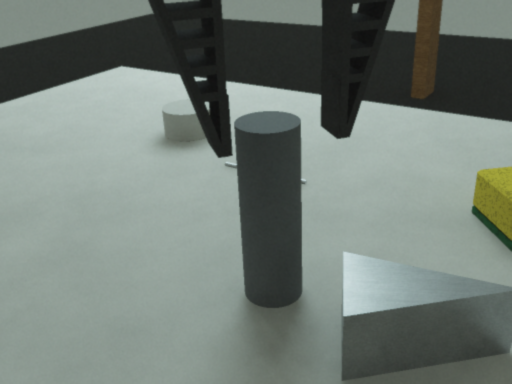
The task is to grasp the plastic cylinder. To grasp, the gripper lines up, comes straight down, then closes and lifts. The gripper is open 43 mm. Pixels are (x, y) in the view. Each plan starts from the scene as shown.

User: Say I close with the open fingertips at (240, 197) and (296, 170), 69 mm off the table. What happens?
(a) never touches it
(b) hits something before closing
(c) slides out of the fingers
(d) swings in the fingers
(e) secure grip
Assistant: e

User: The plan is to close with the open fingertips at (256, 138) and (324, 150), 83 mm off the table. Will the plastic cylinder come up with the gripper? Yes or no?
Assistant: No

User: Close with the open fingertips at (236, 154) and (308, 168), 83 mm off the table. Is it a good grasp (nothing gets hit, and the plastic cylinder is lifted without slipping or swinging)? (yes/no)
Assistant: yes

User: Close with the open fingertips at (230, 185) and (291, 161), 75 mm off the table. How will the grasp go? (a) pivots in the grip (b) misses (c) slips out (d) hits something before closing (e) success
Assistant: e

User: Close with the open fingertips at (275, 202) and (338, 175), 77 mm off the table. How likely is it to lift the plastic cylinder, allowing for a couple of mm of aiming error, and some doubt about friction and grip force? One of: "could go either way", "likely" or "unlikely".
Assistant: unlikely

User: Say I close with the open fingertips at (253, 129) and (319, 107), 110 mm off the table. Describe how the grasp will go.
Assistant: The fingers miss it, and close on air.
